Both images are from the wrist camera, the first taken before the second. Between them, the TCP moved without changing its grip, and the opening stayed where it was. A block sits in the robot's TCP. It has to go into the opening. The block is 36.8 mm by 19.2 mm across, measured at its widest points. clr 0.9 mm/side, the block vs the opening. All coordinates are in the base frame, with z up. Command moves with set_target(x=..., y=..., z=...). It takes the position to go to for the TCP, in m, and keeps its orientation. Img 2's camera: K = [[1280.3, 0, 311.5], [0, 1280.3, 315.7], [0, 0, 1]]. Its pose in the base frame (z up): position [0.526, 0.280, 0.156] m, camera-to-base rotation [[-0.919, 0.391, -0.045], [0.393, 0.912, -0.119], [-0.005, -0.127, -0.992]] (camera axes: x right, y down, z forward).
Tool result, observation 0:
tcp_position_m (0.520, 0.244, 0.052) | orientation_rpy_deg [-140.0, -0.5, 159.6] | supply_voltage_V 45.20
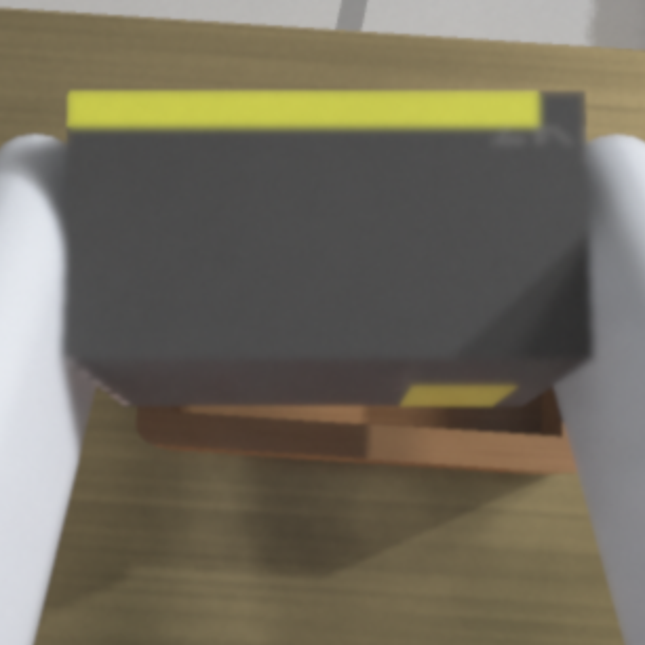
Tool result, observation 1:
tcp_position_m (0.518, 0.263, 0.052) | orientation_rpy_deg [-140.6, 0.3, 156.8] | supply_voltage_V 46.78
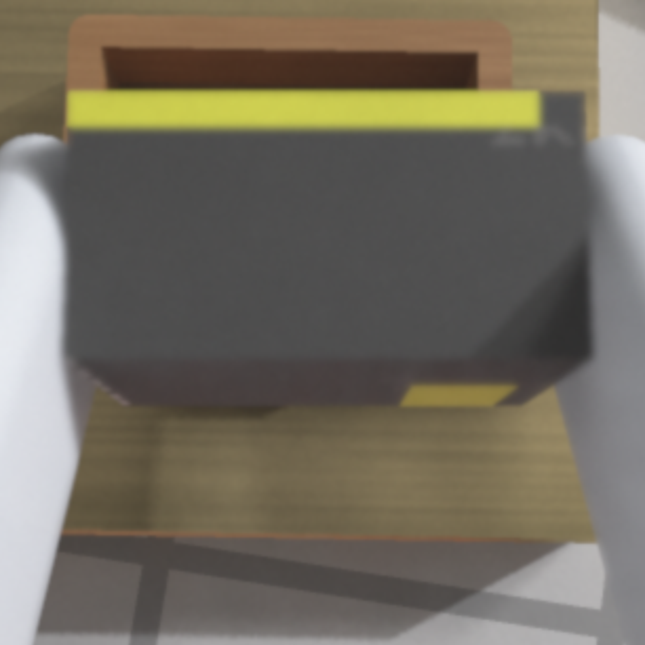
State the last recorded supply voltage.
46.78 V

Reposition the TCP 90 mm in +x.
set_target(x=0.608, y=0.263, z=0.052)
